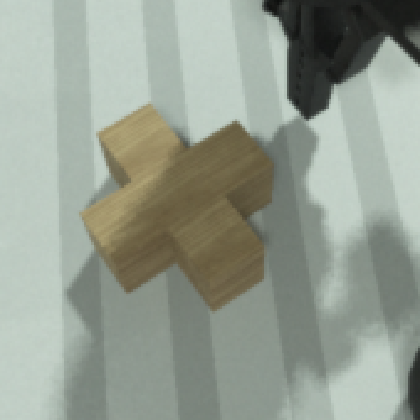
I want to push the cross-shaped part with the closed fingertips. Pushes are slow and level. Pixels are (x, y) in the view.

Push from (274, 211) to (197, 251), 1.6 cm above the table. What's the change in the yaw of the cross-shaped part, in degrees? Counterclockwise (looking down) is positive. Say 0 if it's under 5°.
-22
